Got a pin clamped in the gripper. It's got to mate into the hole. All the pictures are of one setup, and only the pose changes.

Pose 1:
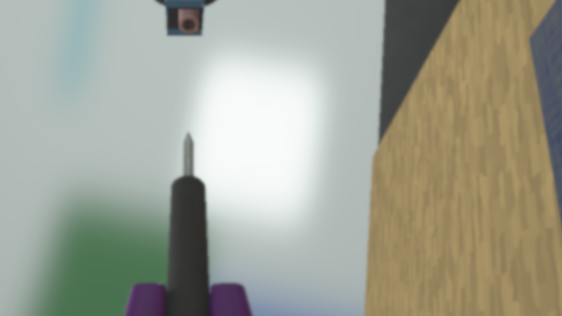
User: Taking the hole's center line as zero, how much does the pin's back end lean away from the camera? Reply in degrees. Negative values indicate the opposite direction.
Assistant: -1
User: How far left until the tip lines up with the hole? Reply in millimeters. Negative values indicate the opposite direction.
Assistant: 0
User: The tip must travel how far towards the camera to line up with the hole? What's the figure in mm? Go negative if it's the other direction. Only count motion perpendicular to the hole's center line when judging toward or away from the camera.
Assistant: 0
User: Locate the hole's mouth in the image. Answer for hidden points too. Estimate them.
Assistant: (188, 25)
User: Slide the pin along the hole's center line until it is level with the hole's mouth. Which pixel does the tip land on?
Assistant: (188, 24)
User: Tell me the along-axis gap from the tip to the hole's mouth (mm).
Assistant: 59

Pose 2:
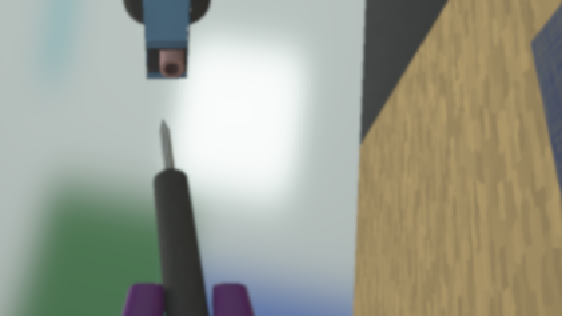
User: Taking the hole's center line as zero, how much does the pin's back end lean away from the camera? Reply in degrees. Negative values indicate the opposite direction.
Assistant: 3
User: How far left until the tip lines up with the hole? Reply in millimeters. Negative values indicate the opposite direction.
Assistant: -3
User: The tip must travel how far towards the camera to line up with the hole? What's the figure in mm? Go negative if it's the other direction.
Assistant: -4
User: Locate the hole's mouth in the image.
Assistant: (172, 69)
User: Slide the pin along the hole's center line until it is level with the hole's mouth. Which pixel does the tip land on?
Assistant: (163, 59)
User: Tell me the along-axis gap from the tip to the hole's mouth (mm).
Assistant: 27
